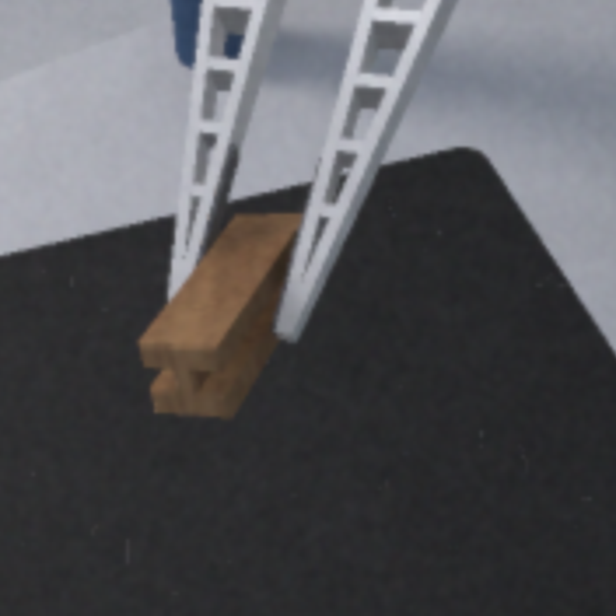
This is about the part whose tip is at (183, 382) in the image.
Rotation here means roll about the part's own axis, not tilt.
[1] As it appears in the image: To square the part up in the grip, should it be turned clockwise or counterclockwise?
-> Clockwise

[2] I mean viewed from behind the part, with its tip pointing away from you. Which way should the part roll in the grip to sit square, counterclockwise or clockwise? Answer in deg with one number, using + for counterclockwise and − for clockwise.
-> 11
